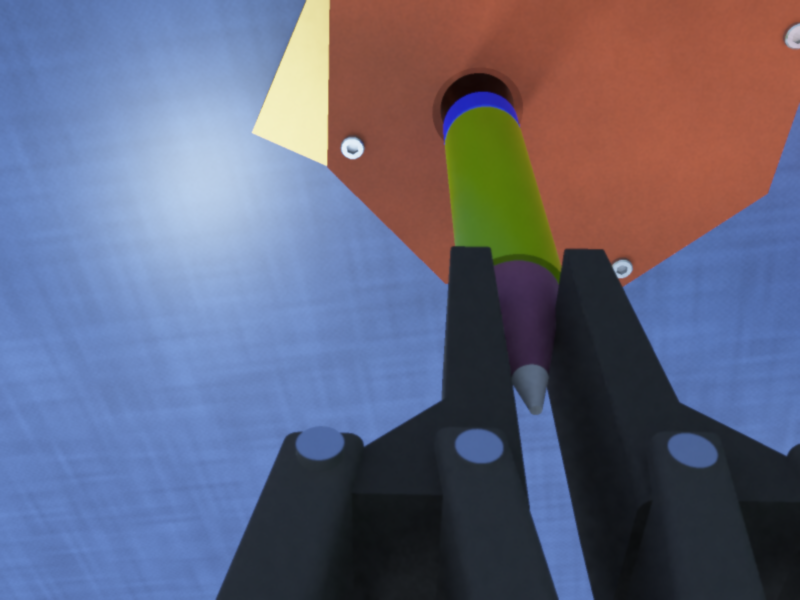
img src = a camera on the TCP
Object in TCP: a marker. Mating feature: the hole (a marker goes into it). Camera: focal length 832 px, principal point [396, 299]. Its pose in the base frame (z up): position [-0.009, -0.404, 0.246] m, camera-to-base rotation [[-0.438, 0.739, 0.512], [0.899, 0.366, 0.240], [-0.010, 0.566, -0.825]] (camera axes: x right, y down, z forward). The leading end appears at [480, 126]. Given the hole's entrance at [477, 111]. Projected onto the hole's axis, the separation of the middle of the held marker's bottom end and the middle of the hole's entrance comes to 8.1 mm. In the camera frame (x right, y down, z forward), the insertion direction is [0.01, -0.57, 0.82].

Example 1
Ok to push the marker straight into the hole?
Yes. It's lined up and straight, so guide it straight in.

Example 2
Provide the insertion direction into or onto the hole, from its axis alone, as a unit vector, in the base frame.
[0.00, 0.00, -1.00]

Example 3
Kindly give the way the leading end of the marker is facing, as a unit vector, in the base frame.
[0.00, 0.00, -1.00]

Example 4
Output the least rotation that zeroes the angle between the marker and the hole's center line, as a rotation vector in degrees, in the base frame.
[0, 0, 0]
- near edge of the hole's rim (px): [471, 76]
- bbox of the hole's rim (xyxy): [440, 75, 514, 146]
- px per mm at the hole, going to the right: 4.4
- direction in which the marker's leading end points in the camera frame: [0.01, -0.56, 0.83]
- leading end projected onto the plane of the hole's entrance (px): [477, 112]
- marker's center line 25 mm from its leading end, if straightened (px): [489, 176]
